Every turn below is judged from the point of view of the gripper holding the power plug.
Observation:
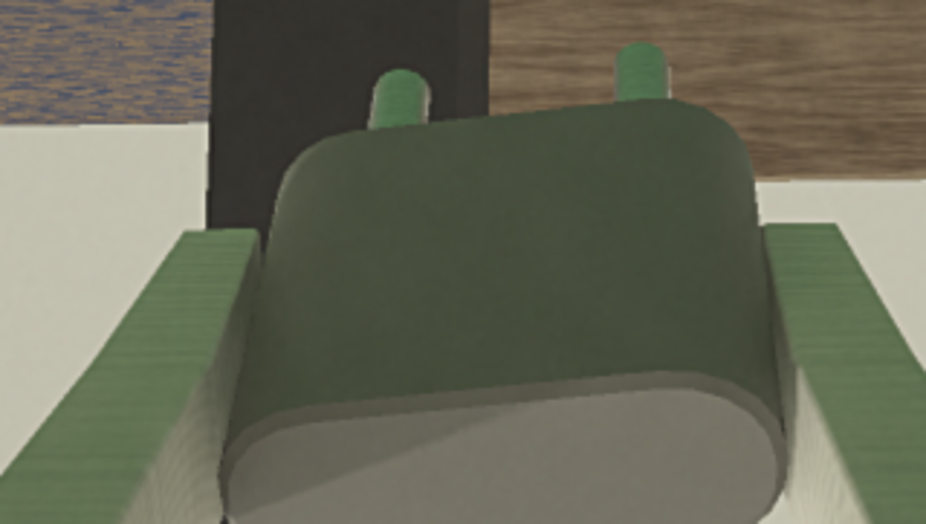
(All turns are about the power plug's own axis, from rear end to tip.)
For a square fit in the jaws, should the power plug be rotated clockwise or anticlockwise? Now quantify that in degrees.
7° clockwise
